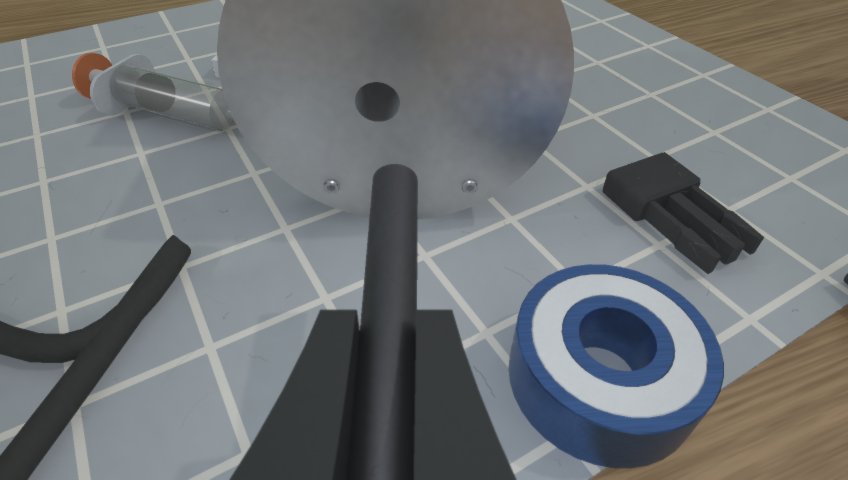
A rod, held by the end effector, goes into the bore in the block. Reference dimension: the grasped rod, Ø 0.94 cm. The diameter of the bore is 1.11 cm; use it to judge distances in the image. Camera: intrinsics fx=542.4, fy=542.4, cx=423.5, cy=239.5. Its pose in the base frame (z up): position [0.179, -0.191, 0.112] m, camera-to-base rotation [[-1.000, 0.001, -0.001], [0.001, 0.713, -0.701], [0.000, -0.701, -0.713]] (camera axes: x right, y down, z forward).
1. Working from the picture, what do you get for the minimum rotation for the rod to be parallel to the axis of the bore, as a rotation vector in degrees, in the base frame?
[4, 0, 0]
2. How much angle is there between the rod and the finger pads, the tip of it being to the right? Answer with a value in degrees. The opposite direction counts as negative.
0
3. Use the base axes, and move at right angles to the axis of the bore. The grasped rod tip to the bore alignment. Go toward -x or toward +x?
+x
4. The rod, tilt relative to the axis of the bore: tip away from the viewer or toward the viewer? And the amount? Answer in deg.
4 deg toward
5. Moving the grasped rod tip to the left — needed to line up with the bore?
yes
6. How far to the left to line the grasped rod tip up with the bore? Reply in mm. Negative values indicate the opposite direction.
5
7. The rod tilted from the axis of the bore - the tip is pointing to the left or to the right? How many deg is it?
1 deg left
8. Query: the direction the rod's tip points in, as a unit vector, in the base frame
[0.00, -1.00, 0.07]
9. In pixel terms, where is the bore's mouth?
(377, 102)
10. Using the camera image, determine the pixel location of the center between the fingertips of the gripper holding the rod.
(388, 329)
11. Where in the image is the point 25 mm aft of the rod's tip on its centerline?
(390, 277)
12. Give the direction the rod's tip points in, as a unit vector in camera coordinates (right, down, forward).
[0.00, -0.76, 0.65]
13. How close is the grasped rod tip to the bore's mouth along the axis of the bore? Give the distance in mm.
30 mm
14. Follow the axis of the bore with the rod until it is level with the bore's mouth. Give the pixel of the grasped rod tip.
(399, 103)
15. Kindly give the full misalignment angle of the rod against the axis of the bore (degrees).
4
